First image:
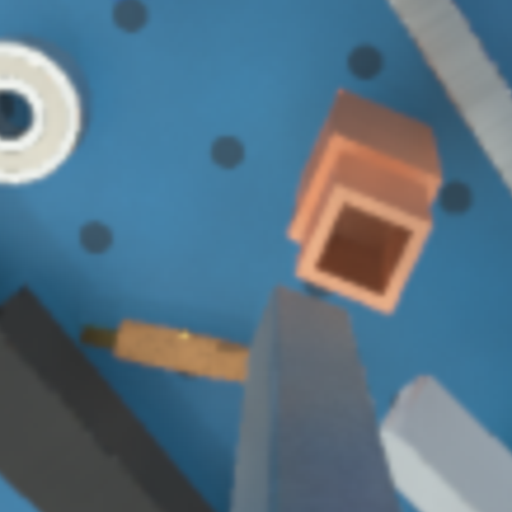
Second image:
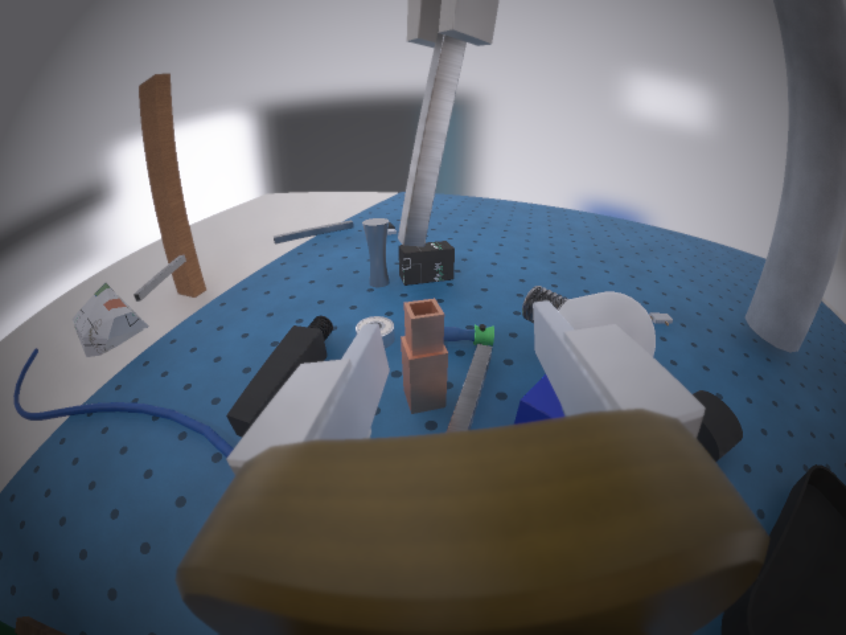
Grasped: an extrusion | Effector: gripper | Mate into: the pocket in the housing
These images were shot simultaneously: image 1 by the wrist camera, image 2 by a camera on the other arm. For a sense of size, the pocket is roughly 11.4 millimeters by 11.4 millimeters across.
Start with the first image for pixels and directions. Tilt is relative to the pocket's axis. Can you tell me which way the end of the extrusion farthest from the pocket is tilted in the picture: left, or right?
Right

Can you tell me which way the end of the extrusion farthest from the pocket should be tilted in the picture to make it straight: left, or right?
Left

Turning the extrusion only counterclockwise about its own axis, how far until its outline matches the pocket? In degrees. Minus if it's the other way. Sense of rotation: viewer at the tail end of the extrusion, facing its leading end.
-2

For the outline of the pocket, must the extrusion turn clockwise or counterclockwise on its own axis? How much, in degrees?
clockwise, 2 degrees

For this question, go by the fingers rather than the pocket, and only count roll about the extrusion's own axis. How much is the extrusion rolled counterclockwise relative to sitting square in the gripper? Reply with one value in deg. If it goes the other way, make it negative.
-21

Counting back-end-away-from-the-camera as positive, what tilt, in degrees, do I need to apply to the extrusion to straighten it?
10 degrees

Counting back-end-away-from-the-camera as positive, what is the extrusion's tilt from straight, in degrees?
-10 degrees
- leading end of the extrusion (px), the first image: (298, 334)
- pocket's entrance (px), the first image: (363, 249)
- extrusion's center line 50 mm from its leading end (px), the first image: (307, 472)
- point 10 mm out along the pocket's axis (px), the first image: (362, 273)
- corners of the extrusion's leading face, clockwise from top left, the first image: (274, 283), (349, 310), (321, 384), (246, 357)
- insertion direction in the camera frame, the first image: [0.03, -0.25, 0.97]
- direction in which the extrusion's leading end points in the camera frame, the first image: [-0.05, -0.08, 1.00]
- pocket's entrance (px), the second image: (423, 308)
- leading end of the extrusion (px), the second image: (410, 242)
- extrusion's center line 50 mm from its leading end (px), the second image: (432, 129)
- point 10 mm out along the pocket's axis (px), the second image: (423, 289)
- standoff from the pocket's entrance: 30.2 mm
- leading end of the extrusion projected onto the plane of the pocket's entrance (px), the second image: (412, 302)
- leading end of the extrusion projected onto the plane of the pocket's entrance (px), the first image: (310, 254)

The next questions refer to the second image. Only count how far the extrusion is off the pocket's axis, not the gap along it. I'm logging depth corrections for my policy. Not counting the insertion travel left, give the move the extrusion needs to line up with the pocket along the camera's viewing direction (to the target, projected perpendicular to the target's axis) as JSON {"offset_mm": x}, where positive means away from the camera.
{"offset_mm": -5.9}

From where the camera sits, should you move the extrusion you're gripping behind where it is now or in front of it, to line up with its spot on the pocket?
In front
